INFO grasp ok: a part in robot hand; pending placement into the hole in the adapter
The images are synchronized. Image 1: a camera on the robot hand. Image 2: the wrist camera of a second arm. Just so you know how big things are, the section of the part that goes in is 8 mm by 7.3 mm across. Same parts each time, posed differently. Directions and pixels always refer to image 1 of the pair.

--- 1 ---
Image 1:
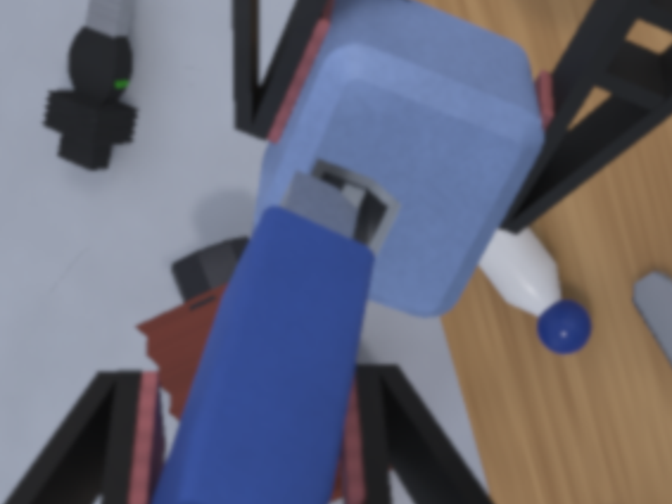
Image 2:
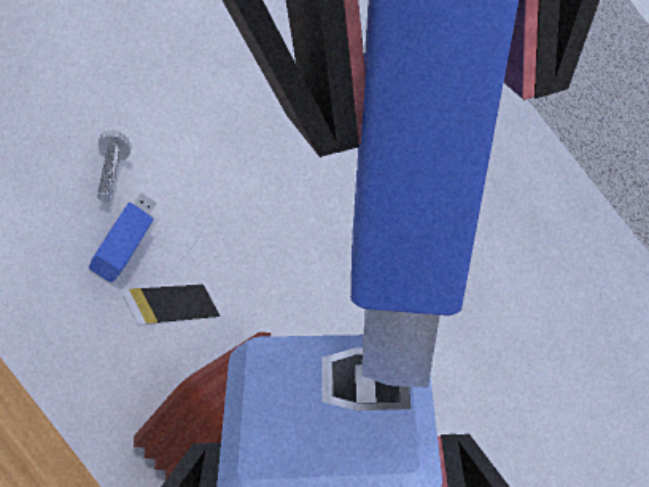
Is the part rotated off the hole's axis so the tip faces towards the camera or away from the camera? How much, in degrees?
Away, 2°
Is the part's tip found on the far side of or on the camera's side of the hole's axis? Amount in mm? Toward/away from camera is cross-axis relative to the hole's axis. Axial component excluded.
Camera's side, 1.5 mm
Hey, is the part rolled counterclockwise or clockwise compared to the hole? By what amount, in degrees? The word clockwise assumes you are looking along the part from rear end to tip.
Clockwise, 2°
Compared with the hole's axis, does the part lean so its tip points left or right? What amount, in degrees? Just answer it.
Right, 5°

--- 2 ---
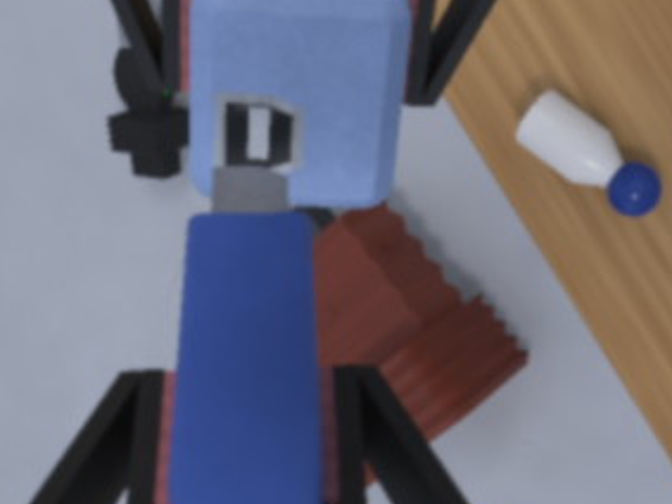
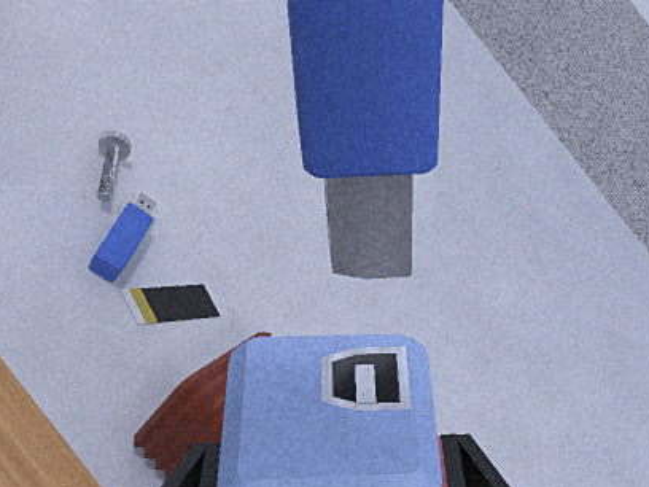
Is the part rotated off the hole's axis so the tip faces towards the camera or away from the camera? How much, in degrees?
0°
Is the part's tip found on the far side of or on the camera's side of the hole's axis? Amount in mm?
Camera's side, 3.8 mm
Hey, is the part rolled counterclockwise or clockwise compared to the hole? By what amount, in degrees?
Counterclockwise, 4°
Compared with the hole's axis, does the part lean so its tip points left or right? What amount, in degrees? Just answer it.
0°

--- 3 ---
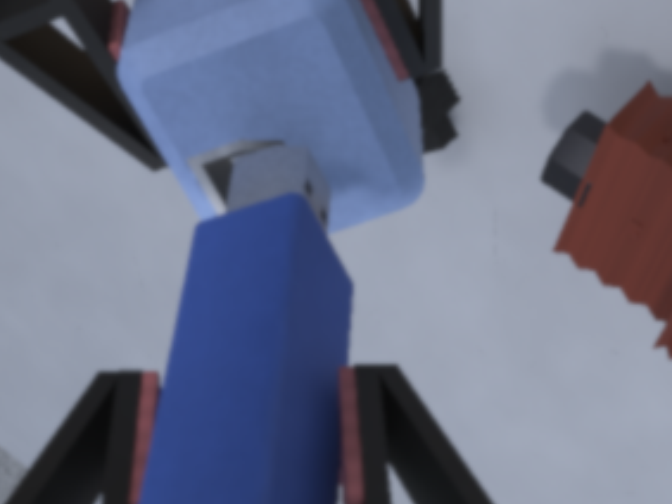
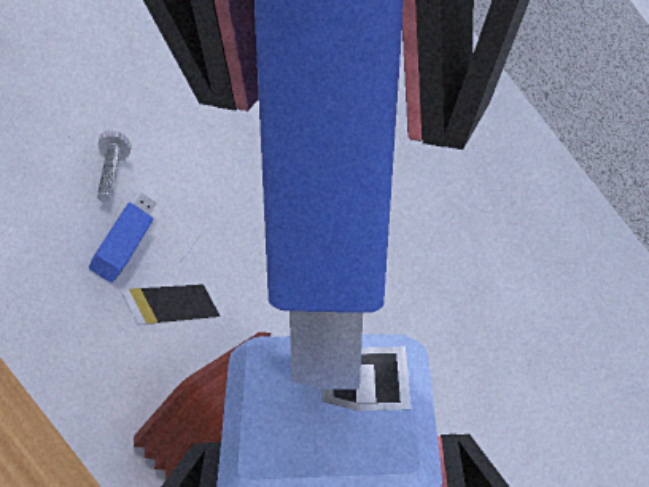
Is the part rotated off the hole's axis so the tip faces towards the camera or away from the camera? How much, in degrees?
Towards, 3°
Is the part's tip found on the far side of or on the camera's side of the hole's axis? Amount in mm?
Camera's side, 3.3 mm
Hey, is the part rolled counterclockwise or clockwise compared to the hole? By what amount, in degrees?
Counterclockwise, 1°
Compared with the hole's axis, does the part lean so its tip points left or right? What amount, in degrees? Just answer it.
Right, 3°
